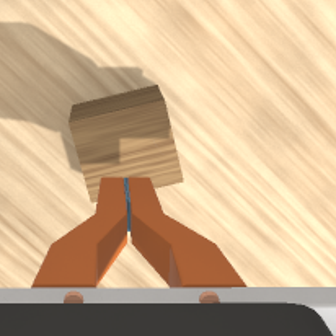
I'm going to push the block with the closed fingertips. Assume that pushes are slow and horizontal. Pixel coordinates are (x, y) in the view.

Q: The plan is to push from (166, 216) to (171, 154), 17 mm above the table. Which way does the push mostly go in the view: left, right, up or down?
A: up

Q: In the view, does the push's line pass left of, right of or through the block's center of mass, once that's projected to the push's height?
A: Right of it

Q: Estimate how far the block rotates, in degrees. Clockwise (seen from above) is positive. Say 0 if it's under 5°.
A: -27
